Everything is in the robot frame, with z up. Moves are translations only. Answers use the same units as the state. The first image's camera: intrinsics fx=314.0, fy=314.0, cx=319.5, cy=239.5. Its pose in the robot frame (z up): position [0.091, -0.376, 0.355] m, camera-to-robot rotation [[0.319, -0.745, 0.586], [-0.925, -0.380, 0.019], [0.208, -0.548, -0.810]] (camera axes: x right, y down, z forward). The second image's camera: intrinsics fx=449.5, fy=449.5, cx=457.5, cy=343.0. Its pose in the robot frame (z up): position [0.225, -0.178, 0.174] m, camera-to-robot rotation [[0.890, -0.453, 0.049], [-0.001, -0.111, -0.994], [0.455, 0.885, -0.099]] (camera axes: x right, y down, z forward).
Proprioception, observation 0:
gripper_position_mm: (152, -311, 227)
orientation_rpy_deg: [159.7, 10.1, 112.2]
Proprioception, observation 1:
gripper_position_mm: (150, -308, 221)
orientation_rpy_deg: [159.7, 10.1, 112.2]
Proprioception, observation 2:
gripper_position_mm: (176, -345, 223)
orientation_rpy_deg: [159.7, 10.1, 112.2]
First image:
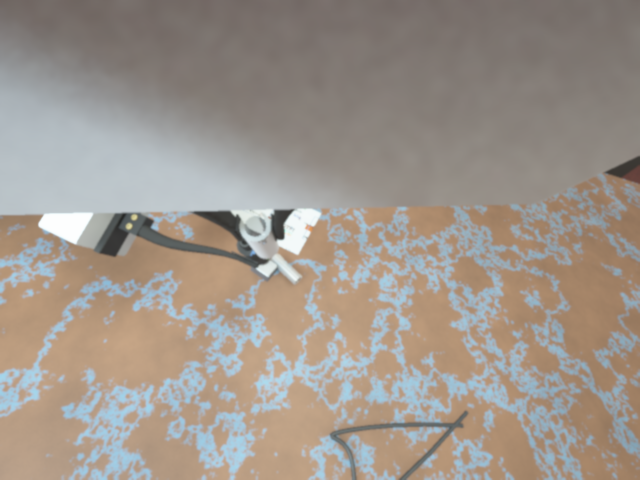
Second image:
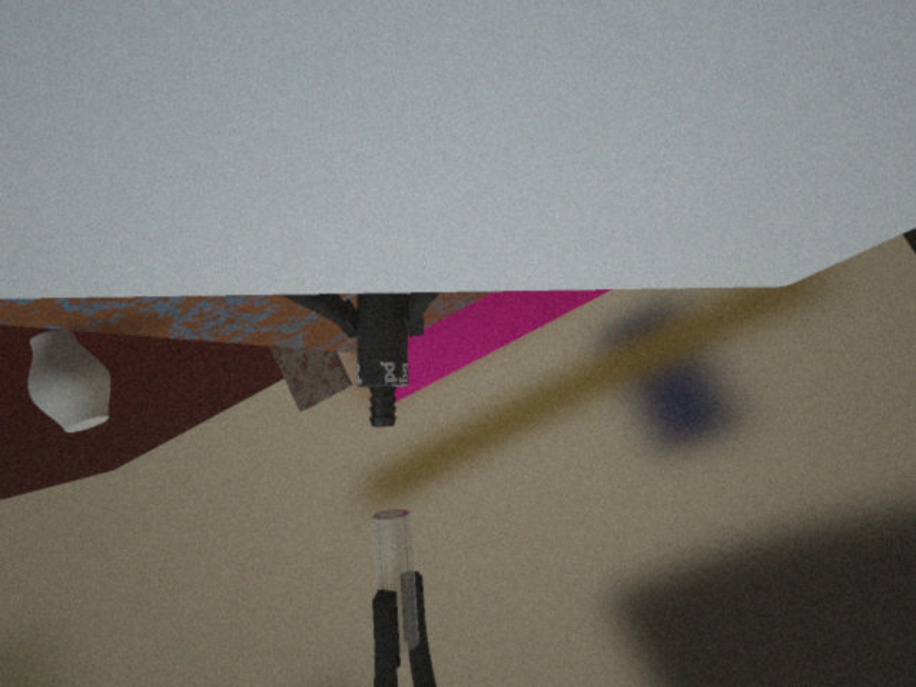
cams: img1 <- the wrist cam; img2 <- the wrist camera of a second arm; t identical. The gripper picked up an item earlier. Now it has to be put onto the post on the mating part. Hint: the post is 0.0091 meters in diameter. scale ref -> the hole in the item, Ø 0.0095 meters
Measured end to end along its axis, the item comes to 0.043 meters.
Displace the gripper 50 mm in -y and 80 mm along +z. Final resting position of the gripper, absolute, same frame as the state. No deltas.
(176, -395, 303)
